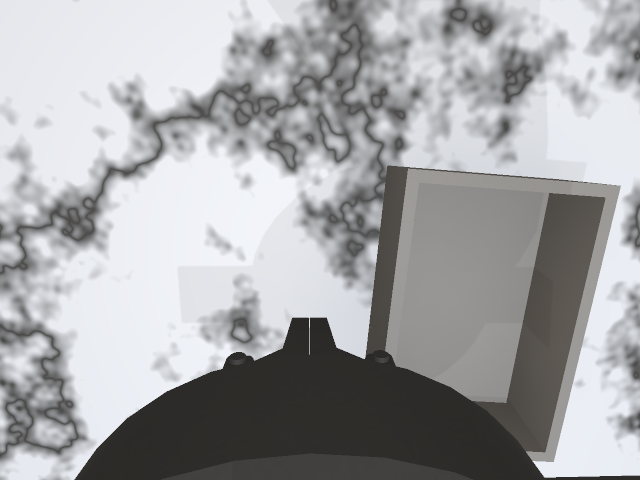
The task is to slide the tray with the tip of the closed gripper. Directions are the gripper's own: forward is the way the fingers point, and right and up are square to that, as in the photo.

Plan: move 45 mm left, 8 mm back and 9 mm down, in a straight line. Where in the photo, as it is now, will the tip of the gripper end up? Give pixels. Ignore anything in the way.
(182, 378)

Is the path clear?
Yes.

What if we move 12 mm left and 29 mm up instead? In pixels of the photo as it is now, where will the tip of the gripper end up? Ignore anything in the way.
(275, 270)

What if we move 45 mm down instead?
(310, 446)
